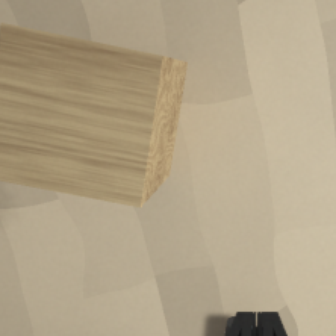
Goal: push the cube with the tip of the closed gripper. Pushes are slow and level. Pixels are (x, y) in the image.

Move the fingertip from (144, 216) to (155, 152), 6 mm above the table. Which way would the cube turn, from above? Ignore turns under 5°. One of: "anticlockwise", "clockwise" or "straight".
anticlockwise
